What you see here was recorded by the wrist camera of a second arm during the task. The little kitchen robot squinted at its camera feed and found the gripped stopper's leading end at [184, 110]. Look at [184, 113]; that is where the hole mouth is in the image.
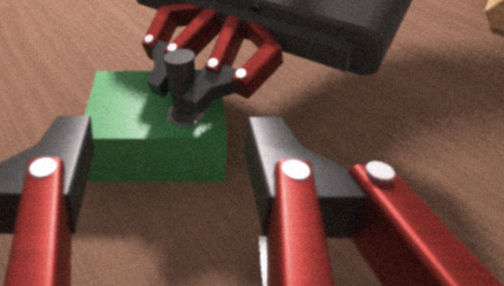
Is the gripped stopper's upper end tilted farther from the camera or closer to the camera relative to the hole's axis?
farther
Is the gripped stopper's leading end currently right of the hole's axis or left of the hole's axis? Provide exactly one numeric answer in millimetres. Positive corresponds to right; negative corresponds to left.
-0.1
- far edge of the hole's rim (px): [184, 103]
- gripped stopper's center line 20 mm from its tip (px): [181, 77]
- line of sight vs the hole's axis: 47 deg
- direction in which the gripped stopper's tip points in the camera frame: [0.11, 0.86, 0.50]
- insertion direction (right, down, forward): [0.06, 0.79, 0.61]
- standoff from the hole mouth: 1.8 mm
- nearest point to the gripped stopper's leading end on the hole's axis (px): [184, 110]
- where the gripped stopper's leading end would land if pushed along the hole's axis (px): [184, 113]
